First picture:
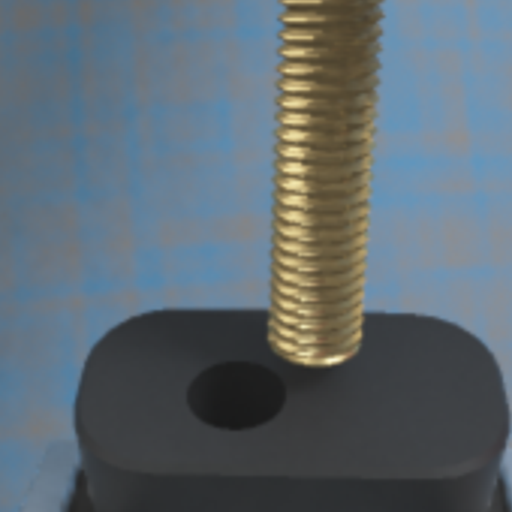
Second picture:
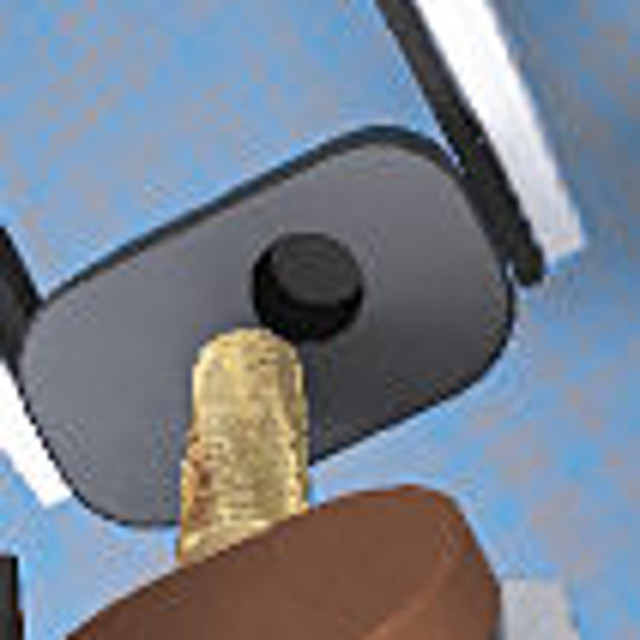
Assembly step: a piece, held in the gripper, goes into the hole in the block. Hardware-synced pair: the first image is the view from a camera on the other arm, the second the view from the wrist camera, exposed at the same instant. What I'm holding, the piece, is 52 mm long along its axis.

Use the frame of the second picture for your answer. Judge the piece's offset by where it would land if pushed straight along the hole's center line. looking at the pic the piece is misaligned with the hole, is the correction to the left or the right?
to the right
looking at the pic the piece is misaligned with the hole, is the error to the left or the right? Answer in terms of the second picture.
to the left
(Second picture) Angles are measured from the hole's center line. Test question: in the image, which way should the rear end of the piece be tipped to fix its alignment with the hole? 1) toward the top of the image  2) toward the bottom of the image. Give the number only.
1
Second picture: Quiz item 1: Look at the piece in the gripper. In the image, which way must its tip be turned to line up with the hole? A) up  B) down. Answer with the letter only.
B
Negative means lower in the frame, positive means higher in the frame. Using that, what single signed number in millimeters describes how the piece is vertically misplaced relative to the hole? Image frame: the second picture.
-6.2 mm
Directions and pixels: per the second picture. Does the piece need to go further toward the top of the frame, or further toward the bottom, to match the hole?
Further toward the top
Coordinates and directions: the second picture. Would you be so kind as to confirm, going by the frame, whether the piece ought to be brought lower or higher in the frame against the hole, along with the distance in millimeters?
Higher, 6.2 mm
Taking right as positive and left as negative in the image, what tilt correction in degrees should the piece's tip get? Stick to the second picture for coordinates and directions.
4°
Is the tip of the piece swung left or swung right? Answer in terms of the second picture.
It's swung left.
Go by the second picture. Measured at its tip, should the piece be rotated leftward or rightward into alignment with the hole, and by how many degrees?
Rightward, 4°
